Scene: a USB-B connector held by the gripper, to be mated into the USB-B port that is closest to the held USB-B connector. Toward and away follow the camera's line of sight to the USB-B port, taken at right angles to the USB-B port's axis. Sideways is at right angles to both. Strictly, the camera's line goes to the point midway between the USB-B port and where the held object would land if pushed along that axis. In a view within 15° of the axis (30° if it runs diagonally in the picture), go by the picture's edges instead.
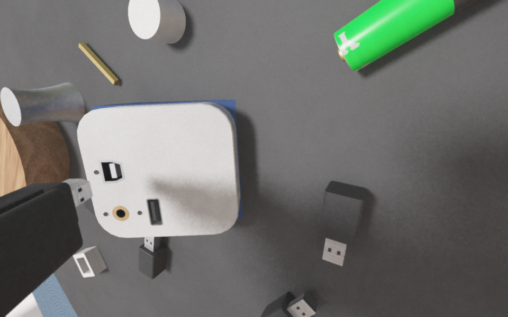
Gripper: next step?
It's lined up and straight, so slide it straight in.
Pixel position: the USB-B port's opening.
[112, 171]
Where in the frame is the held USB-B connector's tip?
[81, 188]
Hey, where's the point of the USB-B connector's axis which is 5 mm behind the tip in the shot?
[71, 194]
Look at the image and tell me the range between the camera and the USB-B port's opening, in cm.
12.4 cm
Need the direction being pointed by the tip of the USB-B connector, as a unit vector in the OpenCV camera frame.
[0.01, -0.26, 0.97]
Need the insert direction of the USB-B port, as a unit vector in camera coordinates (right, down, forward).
[0.01, -0.26, 0.96]
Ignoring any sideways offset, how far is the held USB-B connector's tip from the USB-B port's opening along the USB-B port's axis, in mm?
19.6 mm
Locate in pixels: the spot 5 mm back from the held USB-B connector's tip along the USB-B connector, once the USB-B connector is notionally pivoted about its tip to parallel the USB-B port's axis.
[71, 194]
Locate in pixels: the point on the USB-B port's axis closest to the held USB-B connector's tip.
[81, 188]
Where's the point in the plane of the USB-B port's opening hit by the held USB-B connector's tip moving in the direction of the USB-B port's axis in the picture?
[112, 171]
